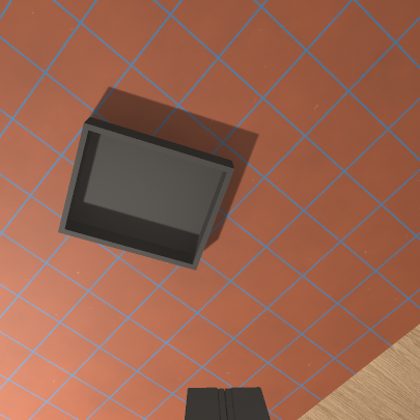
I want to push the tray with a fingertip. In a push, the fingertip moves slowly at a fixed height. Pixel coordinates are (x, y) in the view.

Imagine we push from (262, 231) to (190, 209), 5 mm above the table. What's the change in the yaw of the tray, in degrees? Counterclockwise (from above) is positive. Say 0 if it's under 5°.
0
